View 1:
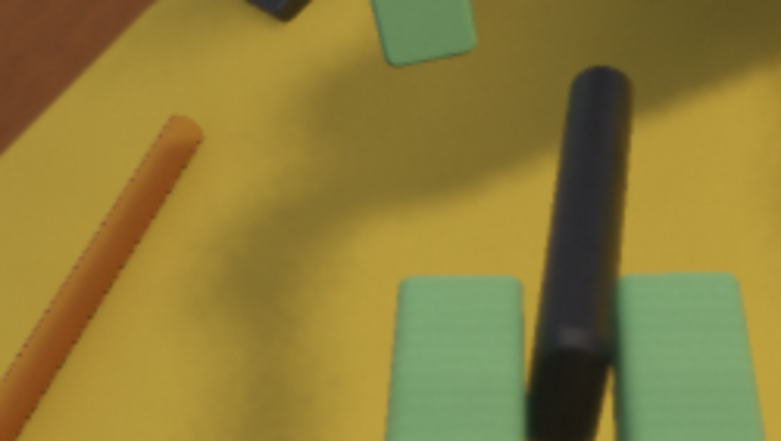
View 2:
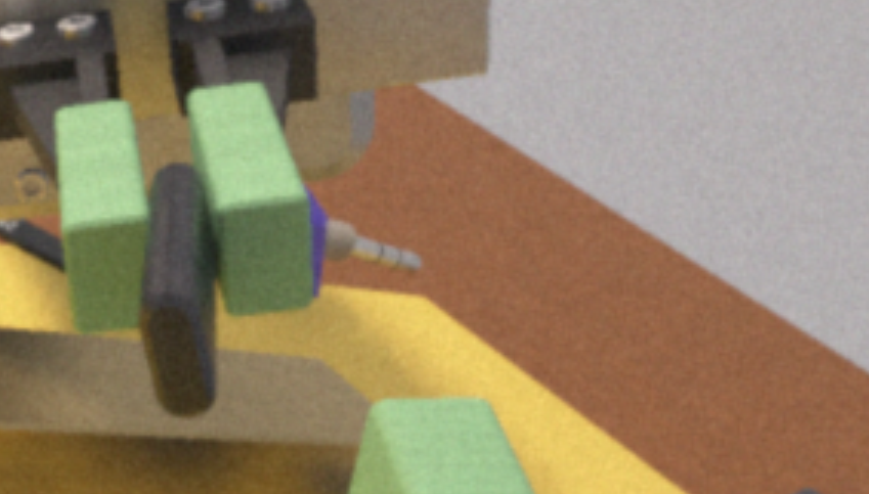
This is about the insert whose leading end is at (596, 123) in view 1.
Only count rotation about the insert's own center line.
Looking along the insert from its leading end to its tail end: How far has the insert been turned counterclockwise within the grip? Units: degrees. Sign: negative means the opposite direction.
+7.3
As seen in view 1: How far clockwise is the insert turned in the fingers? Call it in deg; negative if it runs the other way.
+7.3
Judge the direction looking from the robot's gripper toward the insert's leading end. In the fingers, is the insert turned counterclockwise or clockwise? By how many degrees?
clockwise, 7.3 deg
